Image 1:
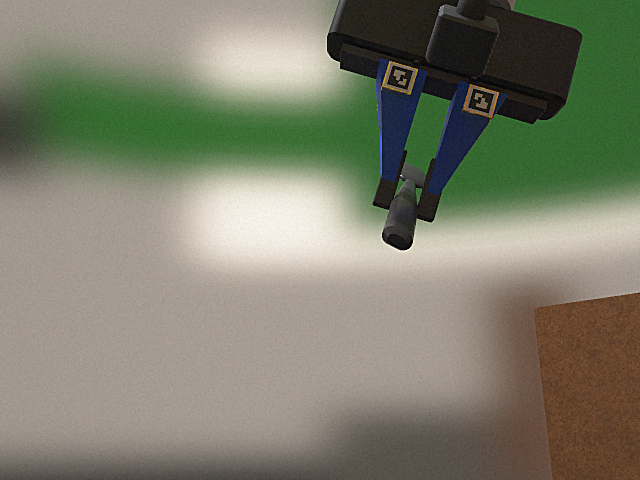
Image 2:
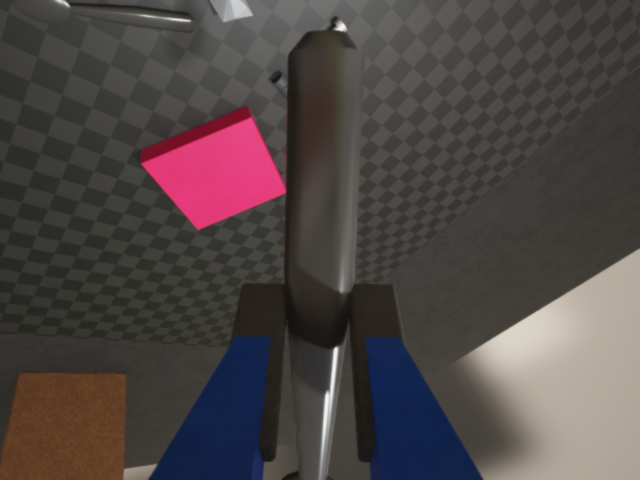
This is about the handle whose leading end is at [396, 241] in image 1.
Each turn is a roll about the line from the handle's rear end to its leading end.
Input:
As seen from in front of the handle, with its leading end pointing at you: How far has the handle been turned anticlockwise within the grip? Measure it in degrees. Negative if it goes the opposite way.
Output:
-10.6

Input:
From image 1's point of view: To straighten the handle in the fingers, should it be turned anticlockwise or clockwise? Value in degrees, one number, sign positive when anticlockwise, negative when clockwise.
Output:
+10.6

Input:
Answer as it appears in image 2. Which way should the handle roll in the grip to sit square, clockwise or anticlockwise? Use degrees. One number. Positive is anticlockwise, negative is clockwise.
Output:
-10.6

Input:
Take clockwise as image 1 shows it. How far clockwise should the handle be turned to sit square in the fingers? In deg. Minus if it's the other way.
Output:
-10.6

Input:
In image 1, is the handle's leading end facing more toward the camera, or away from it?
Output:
toward
